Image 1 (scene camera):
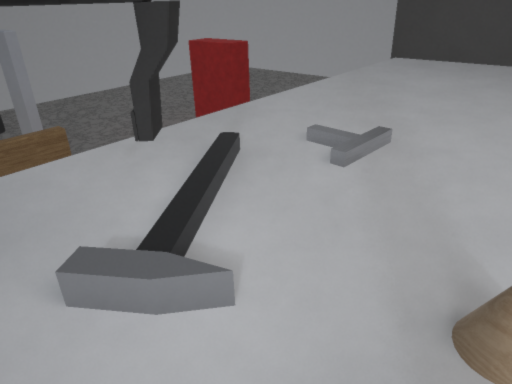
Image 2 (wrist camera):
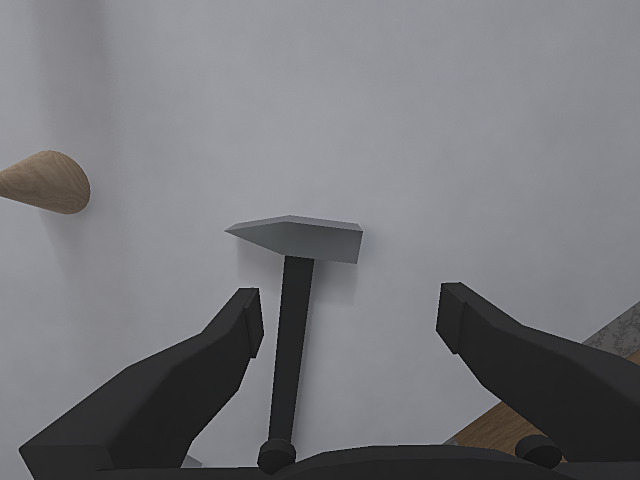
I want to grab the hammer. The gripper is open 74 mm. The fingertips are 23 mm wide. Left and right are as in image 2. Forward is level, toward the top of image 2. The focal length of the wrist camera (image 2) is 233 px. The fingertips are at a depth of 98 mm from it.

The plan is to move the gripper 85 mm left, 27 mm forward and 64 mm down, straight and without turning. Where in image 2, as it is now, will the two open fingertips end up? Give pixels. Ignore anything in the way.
(154, 218) and (265, 215)

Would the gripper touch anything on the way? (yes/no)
no

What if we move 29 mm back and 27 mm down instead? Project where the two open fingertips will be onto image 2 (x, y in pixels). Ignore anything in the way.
(277, 329) and (408, 326)

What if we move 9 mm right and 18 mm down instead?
(288, 290) and (438, 286)

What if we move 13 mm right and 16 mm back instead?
(294, 342) and (463, 338)

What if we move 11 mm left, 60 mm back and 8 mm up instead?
(243, 433) and (404, 431)
